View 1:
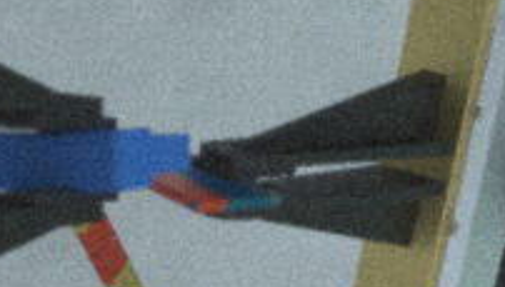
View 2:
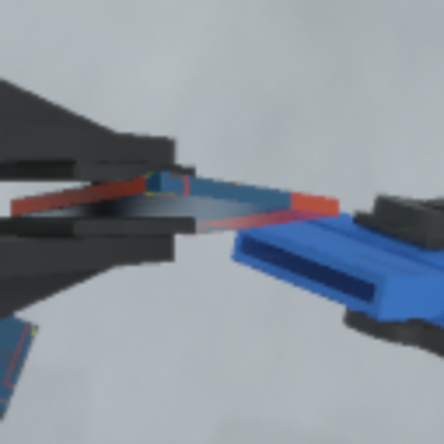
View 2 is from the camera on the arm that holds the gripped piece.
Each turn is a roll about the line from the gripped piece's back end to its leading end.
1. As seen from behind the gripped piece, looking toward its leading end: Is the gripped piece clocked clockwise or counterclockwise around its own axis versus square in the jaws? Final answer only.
counterclockwise
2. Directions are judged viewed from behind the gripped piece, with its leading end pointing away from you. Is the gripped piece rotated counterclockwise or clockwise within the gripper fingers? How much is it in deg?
counterclockwise, 7°
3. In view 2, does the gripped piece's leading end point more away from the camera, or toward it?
away
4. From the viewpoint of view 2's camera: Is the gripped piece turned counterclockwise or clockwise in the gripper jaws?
counterclockwise
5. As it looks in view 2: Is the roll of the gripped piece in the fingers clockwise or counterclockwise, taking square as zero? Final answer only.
counterclockwise
